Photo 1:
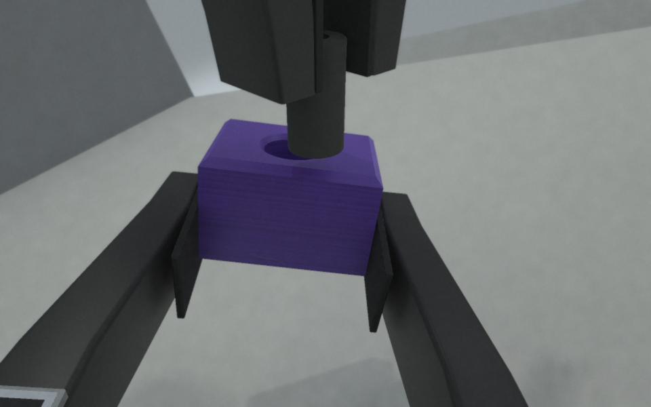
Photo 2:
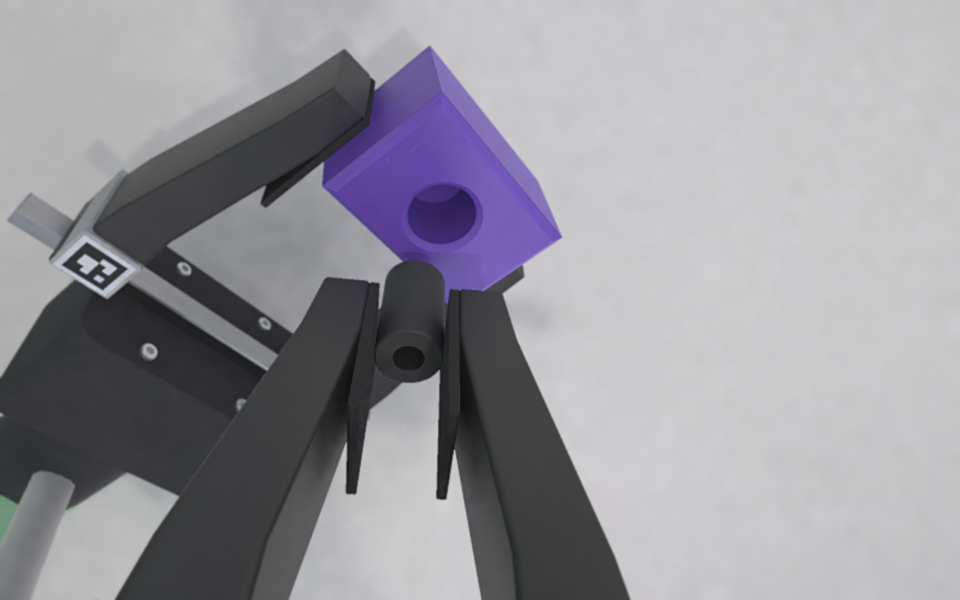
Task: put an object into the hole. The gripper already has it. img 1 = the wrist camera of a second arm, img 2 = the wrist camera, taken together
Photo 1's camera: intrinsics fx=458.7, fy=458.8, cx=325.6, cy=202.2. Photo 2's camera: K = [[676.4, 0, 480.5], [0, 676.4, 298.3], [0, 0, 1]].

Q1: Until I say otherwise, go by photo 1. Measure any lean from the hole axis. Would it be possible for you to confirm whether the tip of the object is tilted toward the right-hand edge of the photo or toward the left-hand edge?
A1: It is tilted toward the right-hand edge.
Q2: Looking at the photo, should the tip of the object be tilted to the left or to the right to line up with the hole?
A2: To the left.
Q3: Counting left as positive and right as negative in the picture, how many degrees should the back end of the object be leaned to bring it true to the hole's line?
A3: -7°
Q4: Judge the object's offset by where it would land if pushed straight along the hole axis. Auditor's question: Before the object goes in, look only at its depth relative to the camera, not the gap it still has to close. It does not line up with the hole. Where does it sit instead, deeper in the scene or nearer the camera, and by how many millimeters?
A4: Nearer the camera, 15.2 mm
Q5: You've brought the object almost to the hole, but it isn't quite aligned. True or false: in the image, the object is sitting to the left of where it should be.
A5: False
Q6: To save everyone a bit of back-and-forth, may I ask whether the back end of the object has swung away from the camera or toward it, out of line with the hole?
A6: Toward
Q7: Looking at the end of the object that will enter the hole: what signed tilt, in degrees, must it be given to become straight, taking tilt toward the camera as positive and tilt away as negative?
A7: 3°
